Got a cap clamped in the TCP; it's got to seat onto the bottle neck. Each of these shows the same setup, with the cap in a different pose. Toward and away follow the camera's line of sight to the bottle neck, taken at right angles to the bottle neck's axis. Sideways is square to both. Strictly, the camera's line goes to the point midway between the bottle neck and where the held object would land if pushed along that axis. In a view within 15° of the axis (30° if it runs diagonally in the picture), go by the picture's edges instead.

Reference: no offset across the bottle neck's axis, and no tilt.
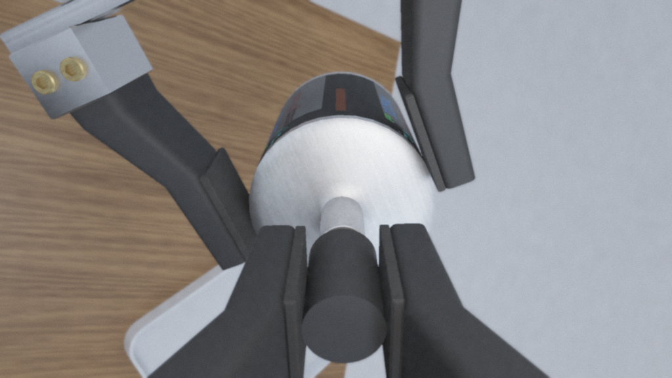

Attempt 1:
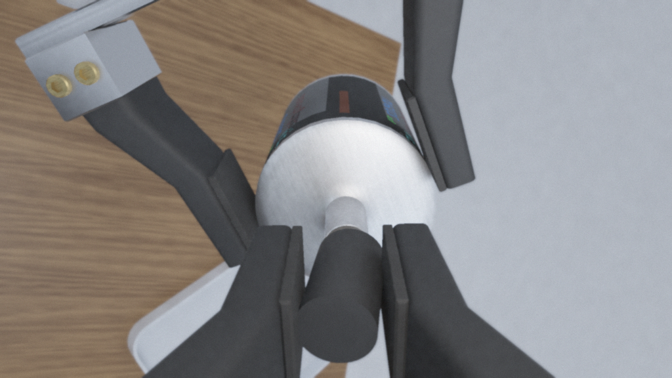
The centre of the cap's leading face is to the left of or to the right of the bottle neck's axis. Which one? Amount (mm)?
Right, 1.0 mm
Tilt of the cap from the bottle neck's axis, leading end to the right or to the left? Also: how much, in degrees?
Right, 8°
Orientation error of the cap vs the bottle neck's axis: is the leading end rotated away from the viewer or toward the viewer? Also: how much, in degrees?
0°
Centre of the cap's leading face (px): x=351, y=257
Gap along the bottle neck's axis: 9.1 mm

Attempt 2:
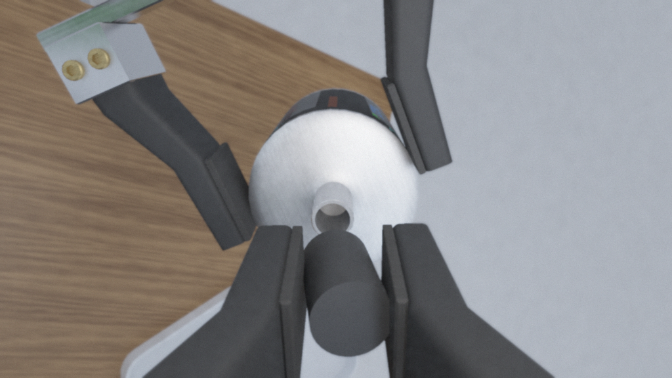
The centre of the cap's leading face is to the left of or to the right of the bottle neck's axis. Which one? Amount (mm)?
Right, 0.9 mm
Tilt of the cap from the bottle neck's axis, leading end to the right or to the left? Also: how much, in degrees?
Left, 8°
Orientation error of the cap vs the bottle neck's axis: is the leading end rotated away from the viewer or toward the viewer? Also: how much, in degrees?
0°
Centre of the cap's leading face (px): x=334, y=260
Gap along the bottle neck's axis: 19.4 mm

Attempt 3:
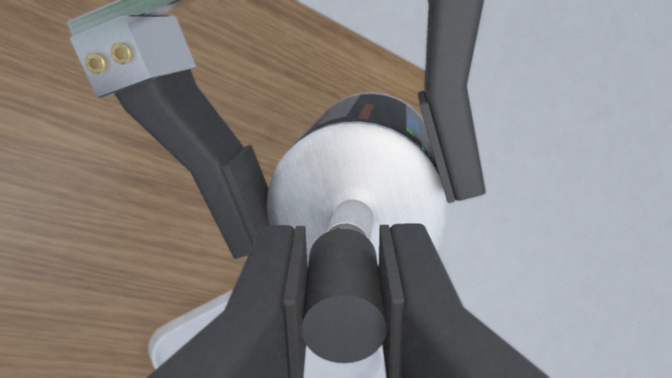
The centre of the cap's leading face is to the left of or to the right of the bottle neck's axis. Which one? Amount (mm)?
Right, 0.1 mm
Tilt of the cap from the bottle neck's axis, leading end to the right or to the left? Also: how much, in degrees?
Left, 9°
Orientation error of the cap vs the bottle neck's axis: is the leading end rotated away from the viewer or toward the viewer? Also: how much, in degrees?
Toward, 3°
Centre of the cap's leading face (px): x=342, y=258
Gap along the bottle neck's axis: 8.9 mm

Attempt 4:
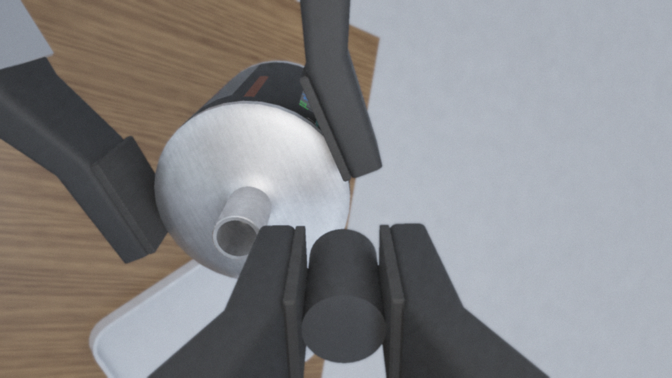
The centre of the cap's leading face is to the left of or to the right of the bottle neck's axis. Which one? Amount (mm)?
Right, 26.3 mm
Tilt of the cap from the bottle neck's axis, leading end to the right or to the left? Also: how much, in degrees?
0°
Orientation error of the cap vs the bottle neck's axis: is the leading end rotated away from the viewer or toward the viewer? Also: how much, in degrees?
0°
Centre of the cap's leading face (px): x=343, y=258
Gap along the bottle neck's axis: 0.2 mm

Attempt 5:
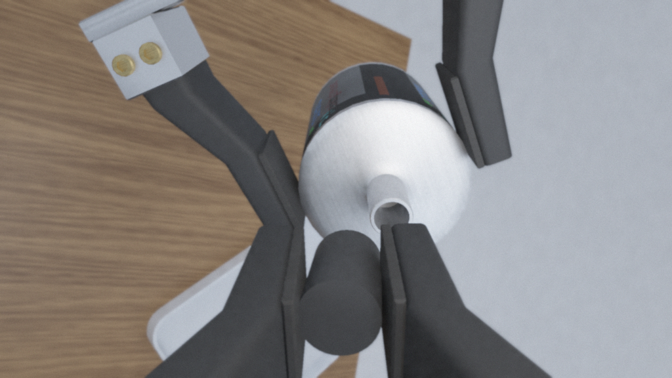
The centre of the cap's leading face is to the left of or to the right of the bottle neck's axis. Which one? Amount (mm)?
Left, 12.8 mm
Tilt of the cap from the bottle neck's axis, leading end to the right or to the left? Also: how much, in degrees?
Right, 4°
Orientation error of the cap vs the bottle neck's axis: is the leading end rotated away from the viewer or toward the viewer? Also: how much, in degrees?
Away, 8°
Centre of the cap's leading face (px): x=347, y=260
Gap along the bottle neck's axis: 18.4 mm

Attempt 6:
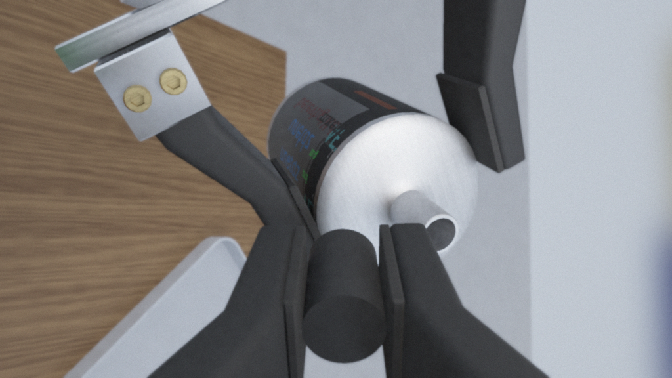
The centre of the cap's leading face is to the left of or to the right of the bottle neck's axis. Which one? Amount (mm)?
Left, 22.2 mm
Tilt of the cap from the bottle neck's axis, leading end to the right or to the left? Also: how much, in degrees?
Right, 16°
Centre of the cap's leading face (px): x=342, y=258
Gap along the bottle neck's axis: 2.8 mm

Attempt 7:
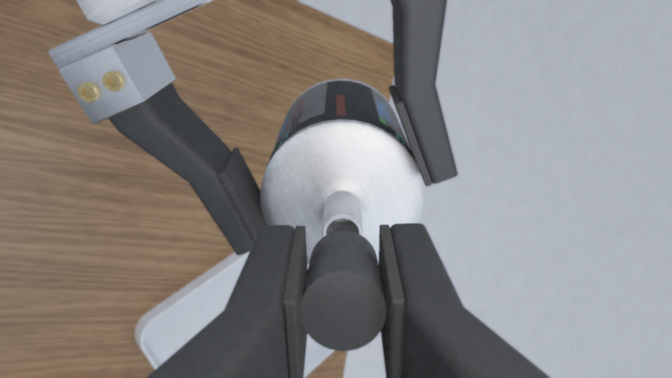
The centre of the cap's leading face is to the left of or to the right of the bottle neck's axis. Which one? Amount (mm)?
Right, 0.2 mm
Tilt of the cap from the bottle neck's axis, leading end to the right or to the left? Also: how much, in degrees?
Right, 1°
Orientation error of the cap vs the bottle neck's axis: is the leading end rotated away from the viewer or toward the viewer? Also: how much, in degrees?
Away, 12°
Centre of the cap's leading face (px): x=343, y=262
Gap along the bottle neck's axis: 24.6 mm
